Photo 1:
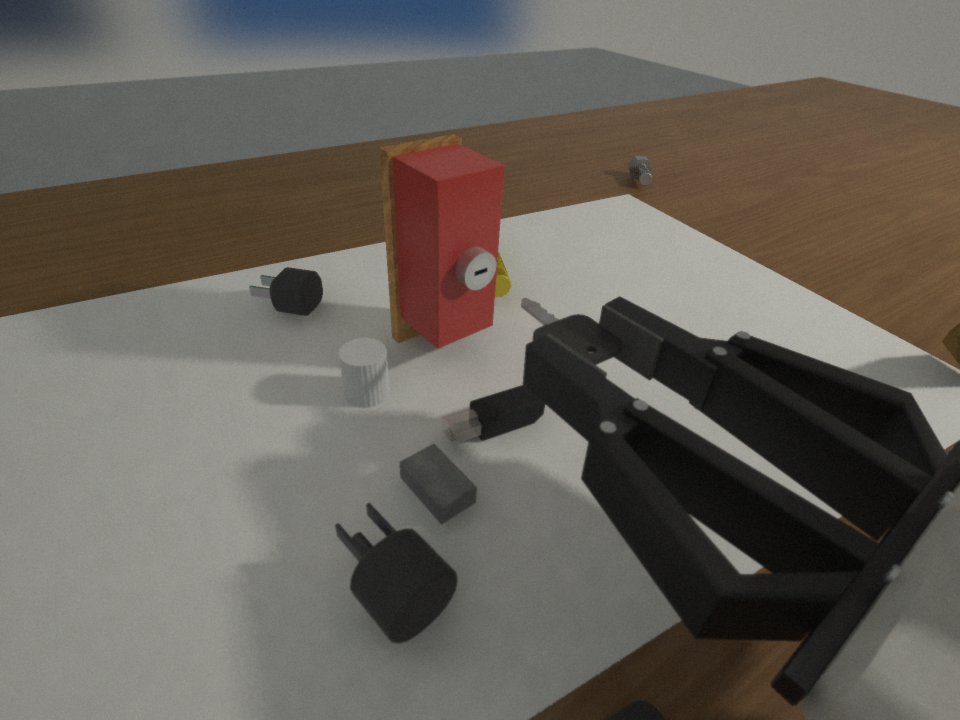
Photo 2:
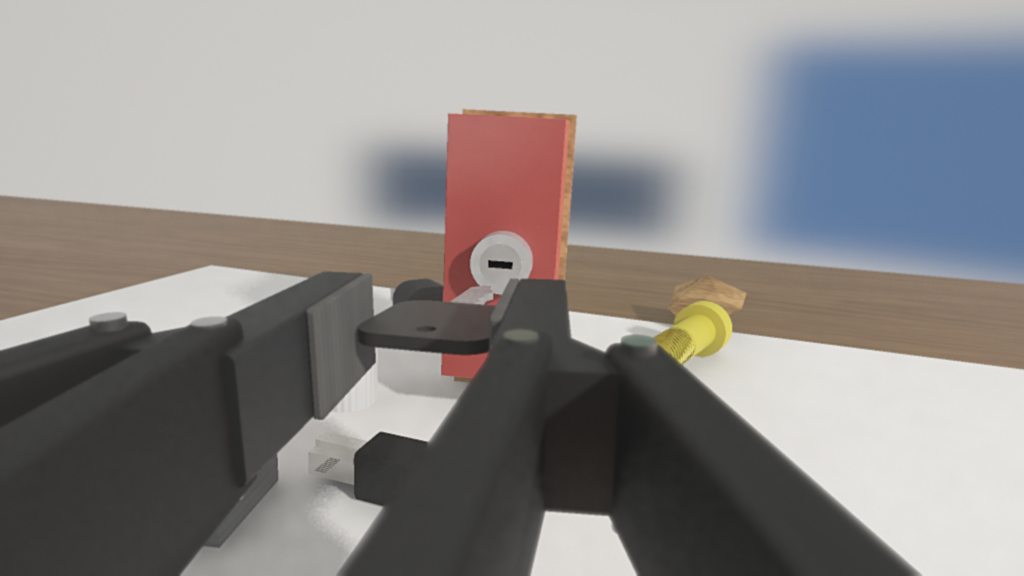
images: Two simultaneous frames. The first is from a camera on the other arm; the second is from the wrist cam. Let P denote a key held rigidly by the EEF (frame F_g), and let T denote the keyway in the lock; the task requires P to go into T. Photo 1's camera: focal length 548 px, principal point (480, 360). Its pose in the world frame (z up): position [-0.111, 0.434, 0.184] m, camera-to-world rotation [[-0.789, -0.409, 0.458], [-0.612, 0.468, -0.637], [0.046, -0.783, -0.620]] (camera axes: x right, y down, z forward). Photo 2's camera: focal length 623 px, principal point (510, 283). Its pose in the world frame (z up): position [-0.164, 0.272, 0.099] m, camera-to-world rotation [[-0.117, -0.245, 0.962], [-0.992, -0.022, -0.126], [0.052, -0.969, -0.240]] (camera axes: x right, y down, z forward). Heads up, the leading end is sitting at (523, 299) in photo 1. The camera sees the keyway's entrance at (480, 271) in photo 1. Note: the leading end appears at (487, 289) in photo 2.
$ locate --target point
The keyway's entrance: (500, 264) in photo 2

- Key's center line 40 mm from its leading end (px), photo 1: (583, 346)
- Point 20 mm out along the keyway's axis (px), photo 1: (508, 290)
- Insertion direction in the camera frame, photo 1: [-0.62, -0.51, 0.60]
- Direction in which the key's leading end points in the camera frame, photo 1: [-0.53, -0.53, 0.67]
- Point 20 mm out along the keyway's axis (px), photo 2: (490, 279)
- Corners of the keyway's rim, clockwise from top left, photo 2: (488, 259), (513, 261), (512, 269), (487, 267)
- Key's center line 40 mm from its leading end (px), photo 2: (433, 330)
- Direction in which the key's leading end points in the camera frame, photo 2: [0.24, -0.20, 0.95]
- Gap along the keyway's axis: 29.3 mm
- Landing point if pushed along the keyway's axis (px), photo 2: (502, 266)
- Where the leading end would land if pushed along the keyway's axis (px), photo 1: (481, 272)

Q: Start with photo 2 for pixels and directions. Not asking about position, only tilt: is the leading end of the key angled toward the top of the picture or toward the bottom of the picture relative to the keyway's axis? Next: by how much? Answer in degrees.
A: Down, 2°

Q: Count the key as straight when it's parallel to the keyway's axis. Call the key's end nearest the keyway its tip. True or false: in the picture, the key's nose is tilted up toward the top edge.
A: False

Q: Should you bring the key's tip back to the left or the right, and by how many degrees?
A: The left, 7°

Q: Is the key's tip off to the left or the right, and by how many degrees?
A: The right, 7°

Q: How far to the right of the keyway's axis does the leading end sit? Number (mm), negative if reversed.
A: 0.6

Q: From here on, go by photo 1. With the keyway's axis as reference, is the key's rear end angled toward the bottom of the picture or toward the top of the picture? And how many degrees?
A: Down, 3°

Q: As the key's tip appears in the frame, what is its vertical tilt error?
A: Tip tilted up

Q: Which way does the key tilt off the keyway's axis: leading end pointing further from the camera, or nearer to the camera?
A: Further

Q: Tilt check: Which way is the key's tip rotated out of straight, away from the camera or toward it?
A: The tip is rotated 6° away from the camera.
